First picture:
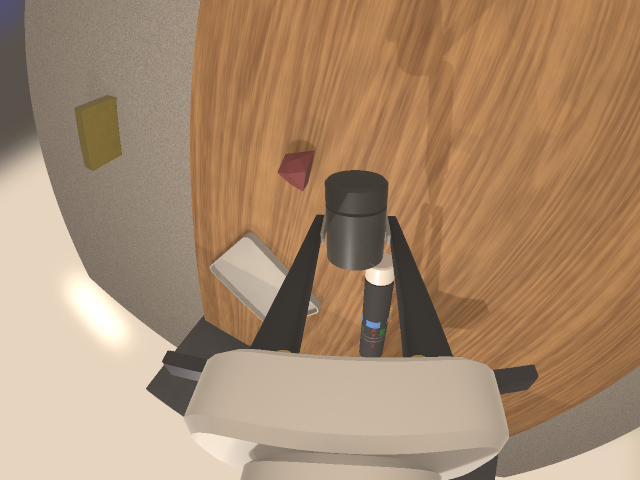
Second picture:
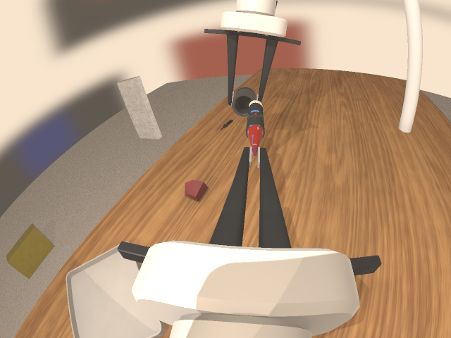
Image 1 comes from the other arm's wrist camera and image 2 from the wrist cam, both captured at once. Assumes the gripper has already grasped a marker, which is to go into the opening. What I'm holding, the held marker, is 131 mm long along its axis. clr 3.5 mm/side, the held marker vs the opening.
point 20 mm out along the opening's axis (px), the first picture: (354, 280)
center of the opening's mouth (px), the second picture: (243, 105)
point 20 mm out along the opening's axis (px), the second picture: (243, 109)
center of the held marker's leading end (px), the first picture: (381, 259)
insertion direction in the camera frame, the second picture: [0.14, -0.56, 0.82]
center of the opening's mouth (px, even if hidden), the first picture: (355, 253)
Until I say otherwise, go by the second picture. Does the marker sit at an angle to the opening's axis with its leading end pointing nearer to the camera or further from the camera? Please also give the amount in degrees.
0°
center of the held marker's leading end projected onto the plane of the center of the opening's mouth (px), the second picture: (255, 105)
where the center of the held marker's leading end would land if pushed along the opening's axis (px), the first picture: (381, 256)
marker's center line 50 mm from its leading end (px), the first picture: (375, 318)
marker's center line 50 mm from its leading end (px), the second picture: (255, 119)
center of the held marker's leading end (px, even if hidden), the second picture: (255, 106)
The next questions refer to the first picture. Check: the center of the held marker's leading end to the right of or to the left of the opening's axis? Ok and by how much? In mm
right, 16.1 mm
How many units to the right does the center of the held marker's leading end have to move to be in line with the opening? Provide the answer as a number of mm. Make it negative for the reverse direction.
-16.1
